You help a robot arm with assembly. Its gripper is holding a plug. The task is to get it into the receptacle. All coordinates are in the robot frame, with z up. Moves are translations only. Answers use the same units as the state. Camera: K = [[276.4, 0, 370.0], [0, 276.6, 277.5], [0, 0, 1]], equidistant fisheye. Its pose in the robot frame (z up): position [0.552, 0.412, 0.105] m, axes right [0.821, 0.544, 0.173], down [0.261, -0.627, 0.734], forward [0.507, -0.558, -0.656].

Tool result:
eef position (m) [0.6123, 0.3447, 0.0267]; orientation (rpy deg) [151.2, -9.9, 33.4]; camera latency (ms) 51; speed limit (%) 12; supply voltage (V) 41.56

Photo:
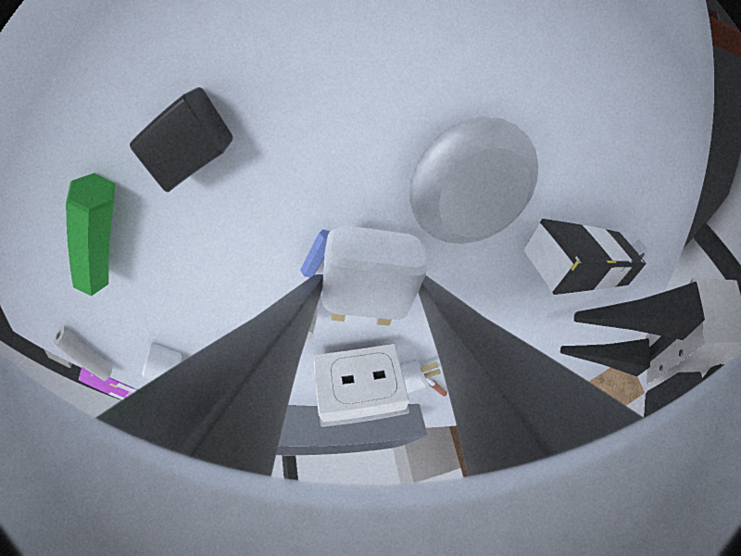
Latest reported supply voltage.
41.56 V
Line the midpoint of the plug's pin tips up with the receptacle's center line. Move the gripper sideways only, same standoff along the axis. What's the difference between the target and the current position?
[0.0002, 0.0001, 0.0027]
